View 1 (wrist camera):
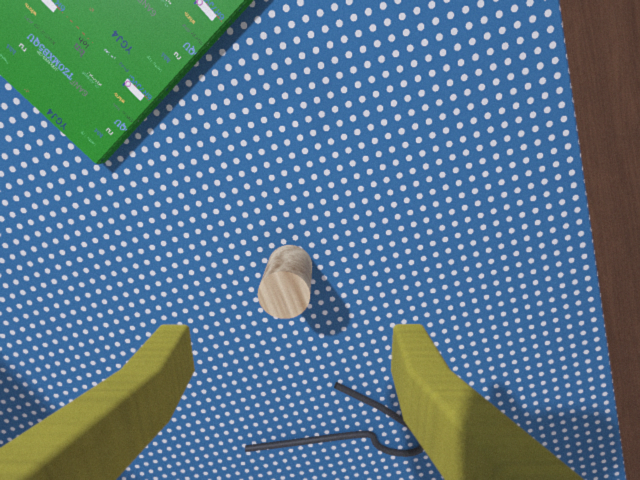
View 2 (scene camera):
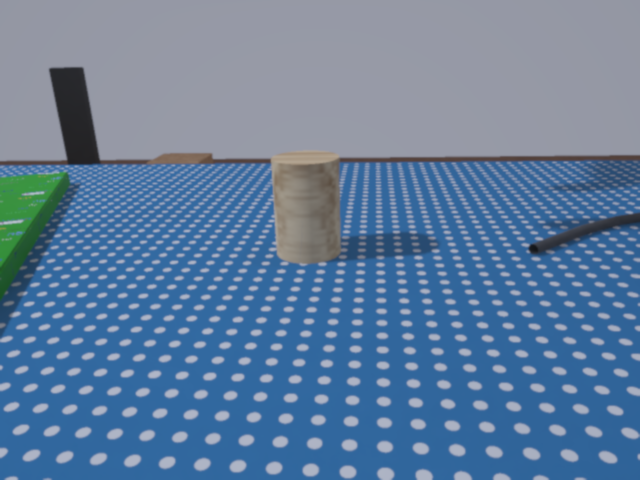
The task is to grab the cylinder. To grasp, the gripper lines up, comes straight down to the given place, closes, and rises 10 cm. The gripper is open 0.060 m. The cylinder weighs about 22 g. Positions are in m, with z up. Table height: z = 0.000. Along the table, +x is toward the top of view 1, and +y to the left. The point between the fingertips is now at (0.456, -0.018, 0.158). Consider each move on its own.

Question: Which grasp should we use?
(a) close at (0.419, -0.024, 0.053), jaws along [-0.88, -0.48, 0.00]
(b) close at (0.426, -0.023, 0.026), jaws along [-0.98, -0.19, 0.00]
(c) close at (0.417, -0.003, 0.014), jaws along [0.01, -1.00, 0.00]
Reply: (c)

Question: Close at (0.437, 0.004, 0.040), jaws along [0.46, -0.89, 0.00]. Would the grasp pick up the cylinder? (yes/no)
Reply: no

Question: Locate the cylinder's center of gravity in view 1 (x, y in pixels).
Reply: (287, 279)

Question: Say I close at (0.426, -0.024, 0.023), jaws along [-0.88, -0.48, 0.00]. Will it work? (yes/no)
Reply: no

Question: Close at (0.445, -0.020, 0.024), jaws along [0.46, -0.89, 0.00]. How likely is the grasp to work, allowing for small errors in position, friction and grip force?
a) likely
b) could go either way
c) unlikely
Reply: c

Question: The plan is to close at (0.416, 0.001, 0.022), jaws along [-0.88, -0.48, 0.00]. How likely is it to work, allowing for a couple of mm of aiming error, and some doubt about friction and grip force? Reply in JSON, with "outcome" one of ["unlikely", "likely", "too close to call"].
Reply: {"outcome": "likely"}

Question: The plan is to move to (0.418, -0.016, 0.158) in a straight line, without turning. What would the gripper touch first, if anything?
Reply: Nothing

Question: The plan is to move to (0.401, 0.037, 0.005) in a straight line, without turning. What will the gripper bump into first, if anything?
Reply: The cylinder

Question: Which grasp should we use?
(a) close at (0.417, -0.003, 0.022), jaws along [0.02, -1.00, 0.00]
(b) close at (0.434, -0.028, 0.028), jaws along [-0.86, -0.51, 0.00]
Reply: (a)

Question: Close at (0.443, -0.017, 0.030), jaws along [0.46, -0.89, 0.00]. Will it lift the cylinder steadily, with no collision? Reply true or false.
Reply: false
